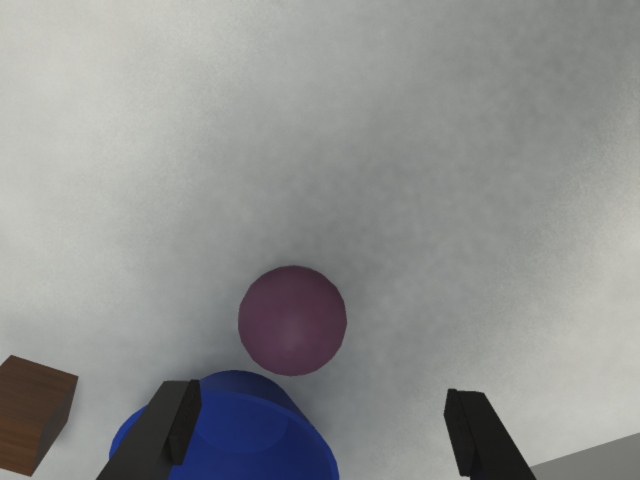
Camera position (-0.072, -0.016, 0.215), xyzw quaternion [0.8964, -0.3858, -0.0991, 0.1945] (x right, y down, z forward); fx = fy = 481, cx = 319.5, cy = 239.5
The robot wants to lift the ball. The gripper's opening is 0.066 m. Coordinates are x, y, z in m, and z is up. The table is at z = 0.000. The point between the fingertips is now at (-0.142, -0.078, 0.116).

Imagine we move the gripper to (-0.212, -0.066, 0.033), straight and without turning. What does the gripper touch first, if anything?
The ball
